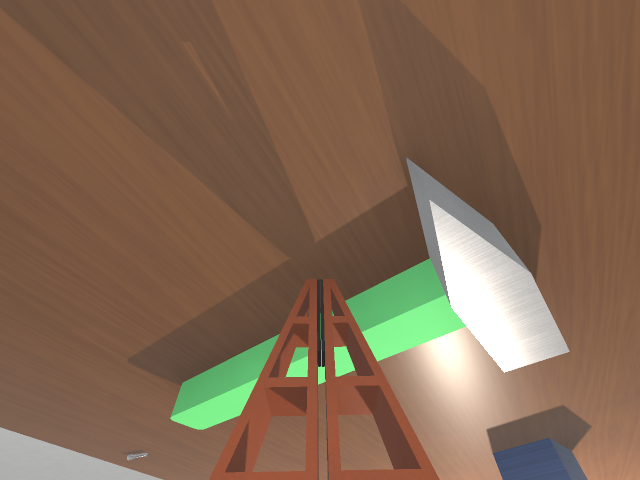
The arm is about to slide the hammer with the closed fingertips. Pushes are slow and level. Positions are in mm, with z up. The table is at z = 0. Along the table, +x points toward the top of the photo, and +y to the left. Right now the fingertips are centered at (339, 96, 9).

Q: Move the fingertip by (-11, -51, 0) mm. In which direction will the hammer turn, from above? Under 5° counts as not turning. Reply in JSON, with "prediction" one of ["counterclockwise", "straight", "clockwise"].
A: {"prediction": "counterclockwise"}
